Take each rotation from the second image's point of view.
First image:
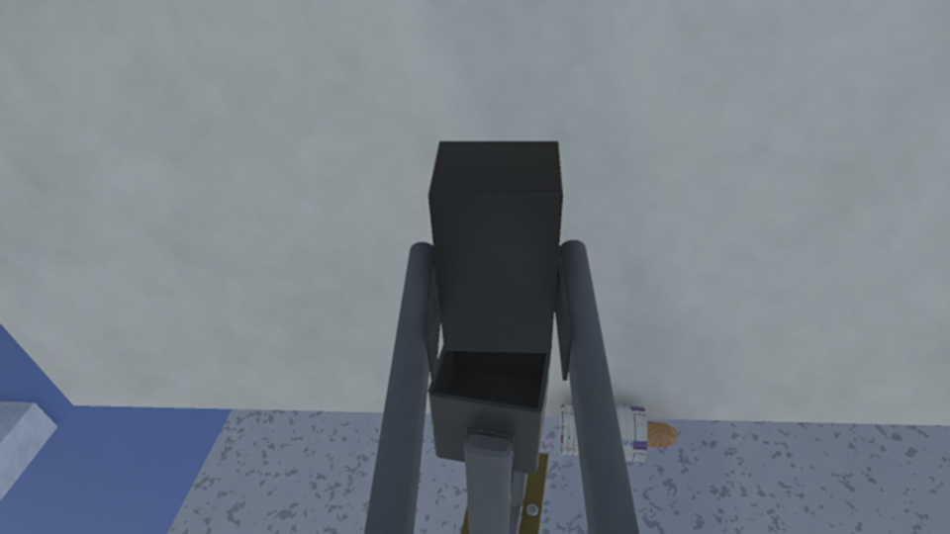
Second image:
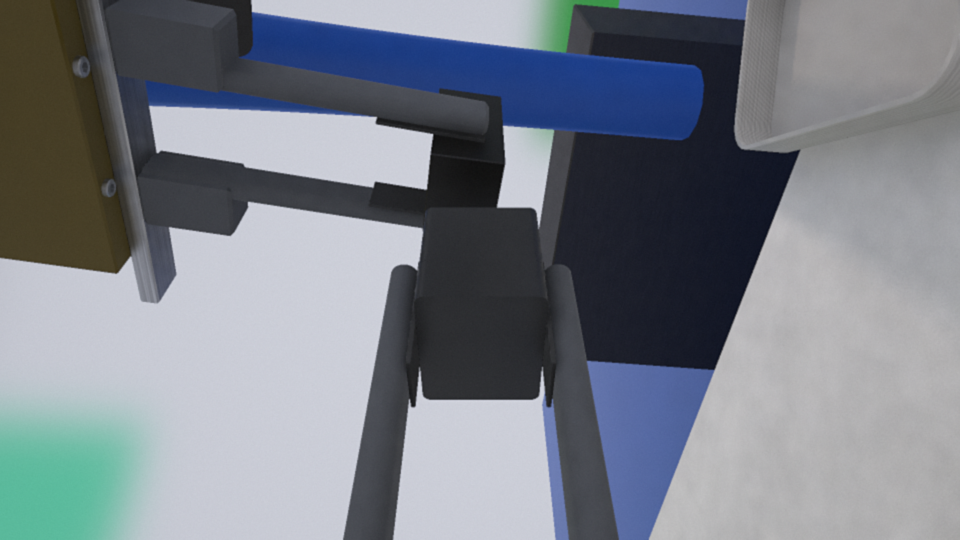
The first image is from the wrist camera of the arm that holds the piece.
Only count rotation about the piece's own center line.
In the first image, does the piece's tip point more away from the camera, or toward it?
away
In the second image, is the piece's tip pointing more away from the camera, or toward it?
toward
